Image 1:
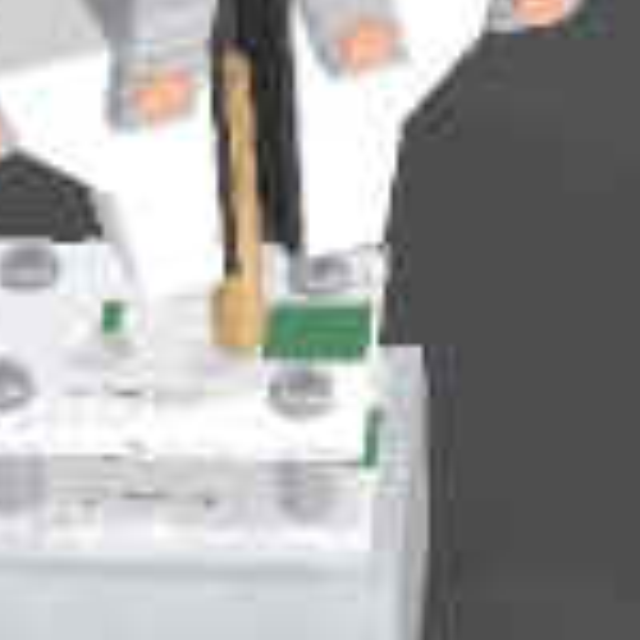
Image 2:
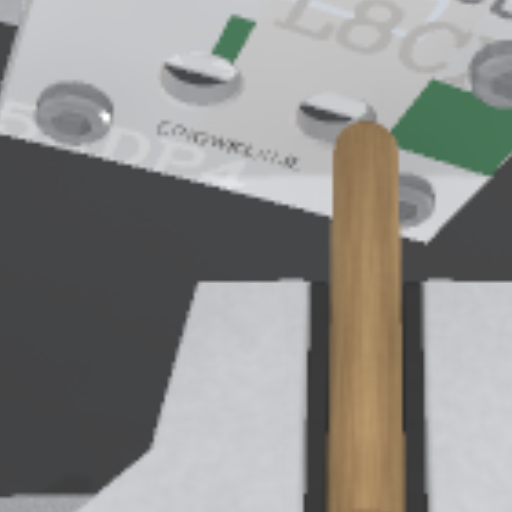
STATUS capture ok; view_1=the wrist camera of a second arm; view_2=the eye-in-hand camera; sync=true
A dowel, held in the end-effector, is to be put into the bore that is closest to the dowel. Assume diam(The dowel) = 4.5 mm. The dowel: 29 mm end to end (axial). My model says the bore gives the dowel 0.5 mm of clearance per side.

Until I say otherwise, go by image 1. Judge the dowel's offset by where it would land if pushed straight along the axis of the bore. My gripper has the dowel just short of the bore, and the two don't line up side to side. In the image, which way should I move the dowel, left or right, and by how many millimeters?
Left, 2 mm

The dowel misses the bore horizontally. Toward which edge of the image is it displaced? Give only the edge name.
right

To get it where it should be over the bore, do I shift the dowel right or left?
left
